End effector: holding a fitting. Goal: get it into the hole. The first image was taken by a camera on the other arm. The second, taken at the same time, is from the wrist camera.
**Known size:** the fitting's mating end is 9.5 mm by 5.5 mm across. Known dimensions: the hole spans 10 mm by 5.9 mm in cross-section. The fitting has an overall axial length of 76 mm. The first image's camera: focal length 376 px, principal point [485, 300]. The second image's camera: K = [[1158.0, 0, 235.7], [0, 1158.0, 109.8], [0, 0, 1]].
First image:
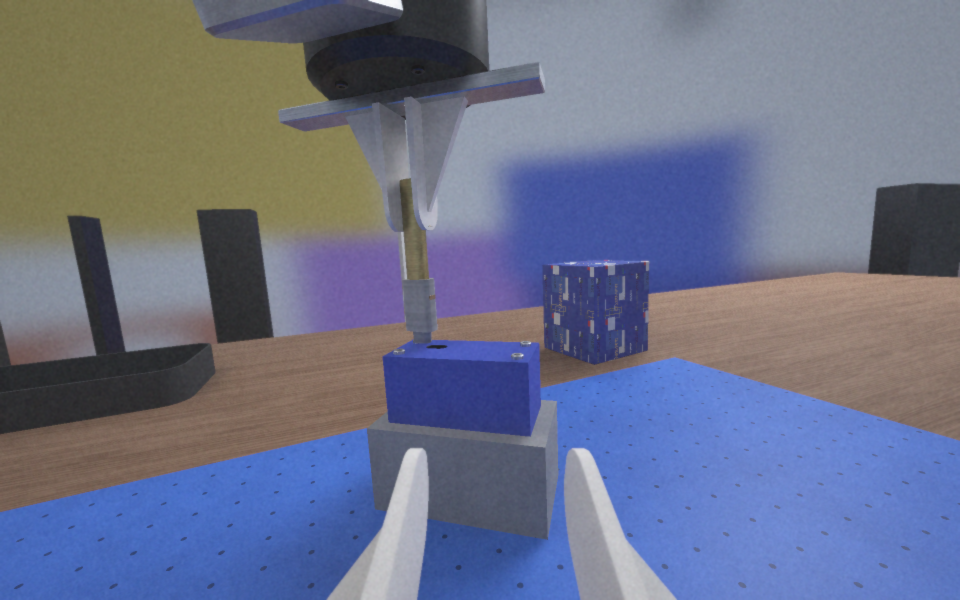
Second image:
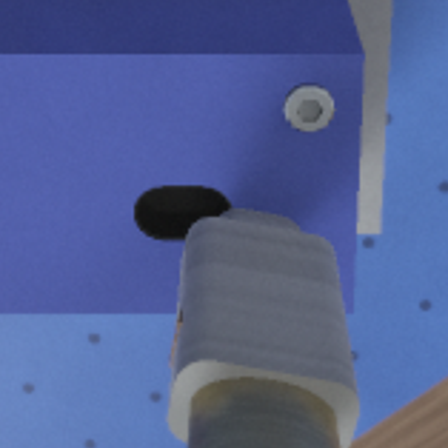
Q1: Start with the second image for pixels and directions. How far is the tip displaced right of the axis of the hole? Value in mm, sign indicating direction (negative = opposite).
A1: 7.9
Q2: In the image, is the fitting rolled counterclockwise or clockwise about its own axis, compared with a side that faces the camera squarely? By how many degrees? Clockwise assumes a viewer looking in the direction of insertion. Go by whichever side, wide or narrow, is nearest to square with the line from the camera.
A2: 14 degrees clockwise
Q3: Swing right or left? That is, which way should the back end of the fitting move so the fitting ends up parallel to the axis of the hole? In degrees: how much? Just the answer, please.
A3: 0 degrees
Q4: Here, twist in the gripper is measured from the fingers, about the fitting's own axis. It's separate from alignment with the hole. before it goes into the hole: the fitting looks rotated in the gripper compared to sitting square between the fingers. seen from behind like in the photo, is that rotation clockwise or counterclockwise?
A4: clockwise
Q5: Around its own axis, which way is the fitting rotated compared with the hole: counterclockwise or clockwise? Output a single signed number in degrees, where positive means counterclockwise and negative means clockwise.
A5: -12
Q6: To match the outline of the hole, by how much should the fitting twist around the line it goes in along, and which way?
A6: Anticlockwise, 12°.
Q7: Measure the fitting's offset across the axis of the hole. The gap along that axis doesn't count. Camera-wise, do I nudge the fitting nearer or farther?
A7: nearer
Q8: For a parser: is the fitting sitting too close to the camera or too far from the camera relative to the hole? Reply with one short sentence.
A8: It is too far from the camera.
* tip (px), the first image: [422, 341]
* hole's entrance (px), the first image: [436, 346]
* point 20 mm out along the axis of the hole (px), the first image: [433, 305]
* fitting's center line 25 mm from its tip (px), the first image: [419, 291]
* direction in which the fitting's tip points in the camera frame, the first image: [0.05, 0.99, 0.15]
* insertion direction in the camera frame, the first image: [0.05, 0.99, 0.15]
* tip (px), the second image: [257, 233]
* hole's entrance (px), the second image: [183, 213]
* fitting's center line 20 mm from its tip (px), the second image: [260, 339]
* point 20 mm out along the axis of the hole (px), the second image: [173, 315]
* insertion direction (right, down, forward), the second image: [0.00, -0.38, 0.93]
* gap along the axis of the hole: 1.8 mm
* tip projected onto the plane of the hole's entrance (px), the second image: [256, 225]
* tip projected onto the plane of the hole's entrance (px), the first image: [423, 345]
